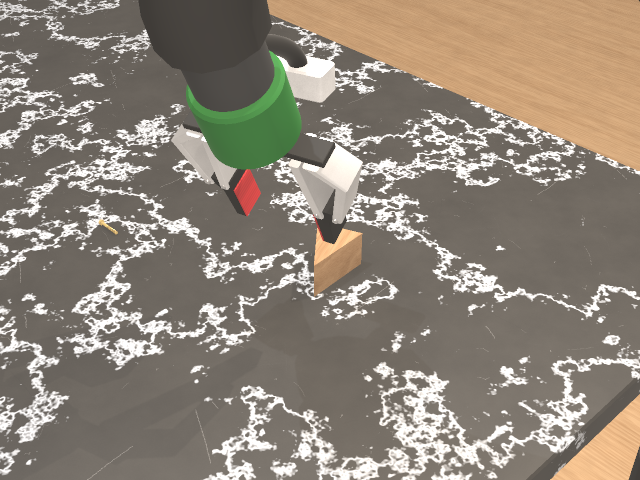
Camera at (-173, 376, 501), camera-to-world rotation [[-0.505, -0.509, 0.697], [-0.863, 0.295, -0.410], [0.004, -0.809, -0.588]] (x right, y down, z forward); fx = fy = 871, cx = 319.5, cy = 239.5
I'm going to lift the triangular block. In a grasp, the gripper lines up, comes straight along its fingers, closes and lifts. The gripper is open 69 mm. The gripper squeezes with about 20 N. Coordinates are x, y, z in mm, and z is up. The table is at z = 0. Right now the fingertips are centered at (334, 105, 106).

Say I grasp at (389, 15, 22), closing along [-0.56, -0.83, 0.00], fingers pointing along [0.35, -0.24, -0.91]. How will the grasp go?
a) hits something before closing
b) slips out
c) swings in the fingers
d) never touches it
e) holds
b
